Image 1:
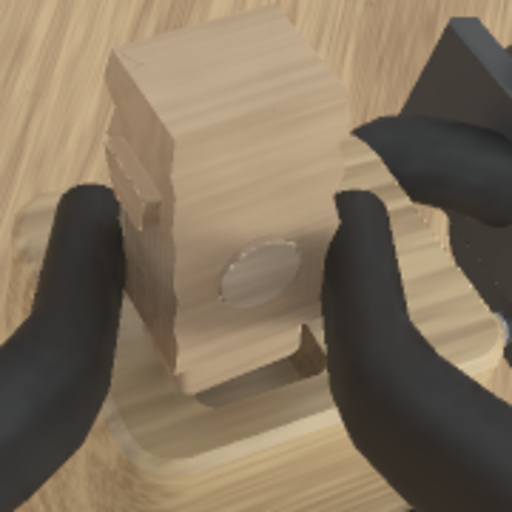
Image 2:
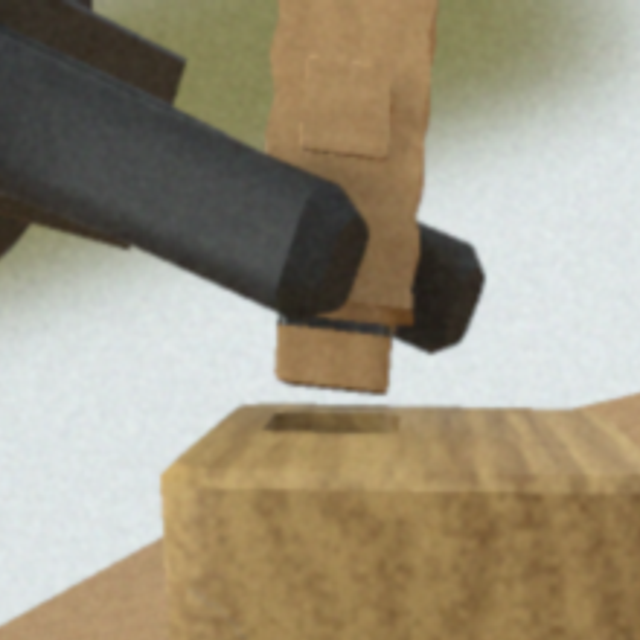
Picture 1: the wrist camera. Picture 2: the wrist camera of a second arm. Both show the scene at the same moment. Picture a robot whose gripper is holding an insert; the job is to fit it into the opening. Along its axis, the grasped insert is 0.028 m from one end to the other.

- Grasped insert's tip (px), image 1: (221, 340)
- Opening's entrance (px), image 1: (245, 346)
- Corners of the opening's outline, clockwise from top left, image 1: (154, 323), (282, 286), (335, 369), (203, 413)
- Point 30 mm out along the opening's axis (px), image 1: (330, 72)
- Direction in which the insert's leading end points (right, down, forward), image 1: [-0.08, 0.70, 0.71]
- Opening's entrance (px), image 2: (334, 422)
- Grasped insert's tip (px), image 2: (333, 388)
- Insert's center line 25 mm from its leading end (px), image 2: (360, 22)
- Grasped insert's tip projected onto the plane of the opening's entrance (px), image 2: (334, 417)
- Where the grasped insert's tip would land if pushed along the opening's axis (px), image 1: (217, 356)

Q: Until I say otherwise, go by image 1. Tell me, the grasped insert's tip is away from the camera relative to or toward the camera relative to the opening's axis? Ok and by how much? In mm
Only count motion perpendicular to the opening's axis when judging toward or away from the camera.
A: Toward, 1.8 mm

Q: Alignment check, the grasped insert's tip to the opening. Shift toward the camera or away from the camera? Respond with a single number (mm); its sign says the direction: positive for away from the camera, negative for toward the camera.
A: 1.8

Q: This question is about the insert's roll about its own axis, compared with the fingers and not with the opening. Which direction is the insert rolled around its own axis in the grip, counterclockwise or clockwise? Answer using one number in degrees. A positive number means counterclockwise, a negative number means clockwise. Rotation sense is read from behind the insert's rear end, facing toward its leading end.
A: 27

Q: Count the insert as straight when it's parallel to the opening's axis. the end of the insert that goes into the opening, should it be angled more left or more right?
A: left

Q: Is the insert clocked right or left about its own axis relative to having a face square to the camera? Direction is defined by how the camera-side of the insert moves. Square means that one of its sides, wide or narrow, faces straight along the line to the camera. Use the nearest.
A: Right

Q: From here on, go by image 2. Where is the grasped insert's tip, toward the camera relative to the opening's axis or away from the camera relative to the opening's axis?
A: Away

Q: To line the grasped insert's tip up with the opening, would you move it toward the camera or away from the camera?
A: Toward
